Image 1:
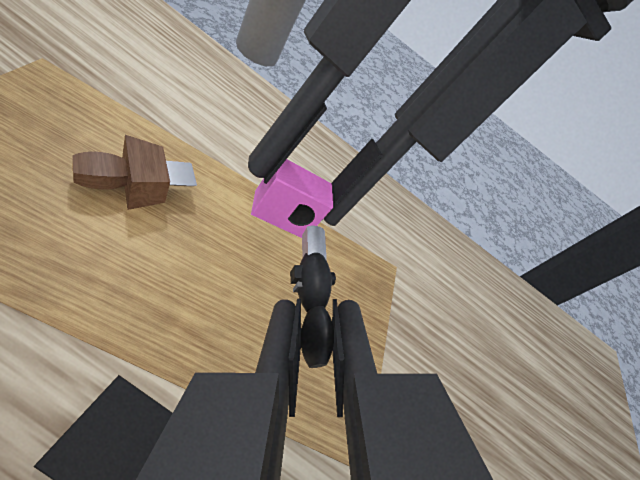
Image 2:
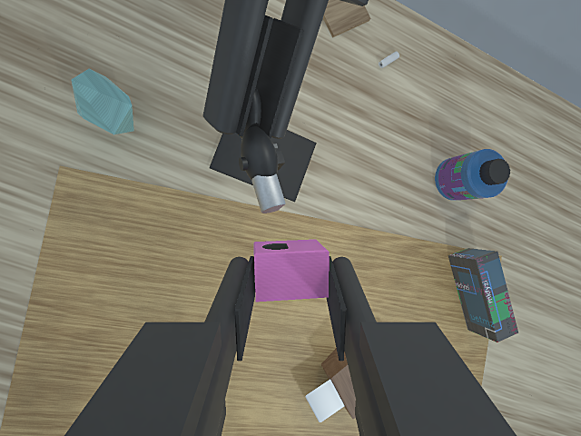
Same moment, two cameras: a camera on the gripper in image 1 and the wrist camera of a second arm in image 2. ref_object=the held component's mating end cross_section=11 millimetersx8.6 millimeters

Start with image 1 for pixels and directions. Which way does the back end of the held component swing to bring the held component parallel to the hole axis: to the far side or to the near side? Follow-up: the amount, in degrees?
Near side, 22 degrees
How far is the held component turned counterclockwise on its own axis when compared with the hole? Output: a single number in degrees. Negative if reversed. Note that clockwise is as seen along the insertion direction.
18
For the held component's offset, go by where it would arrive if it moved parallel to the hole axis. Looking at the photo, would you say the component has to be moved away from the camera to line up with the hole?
Yes
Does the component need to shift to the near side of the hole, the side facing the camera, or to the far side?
far
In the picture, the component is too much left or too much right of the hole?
Too much right
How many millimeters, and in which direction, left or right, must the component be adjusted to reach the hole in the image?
4.8 mm, left
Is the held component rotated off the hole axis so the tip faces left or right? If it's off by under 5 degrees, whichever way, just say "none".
none
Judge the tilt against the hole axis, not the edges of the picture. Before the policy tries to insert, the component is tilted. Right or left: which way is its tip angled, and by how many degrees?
Left, 3 degrees
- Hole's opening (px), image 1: [300, 215]
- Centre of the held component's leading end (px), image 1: [311, 231]
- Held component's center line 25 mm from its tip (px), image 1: [314, 289]
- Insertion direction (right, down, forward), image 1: [-0.01, -0.69, 0.72]
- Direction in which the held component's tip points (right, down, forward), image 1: [-0.05, -0.91, 0.41]
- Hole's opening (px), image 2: [277, 246]
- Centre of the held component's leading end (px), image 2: [274, 208]
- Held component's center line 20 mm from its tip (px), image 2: [260, 162]
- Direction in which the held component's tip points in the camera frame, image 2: [0.29, 0.94, -0.15]
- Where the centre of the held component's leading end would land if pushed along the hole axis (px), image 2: [275, 250]
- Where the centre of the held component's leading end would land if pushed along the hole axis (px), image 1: [311, 206]
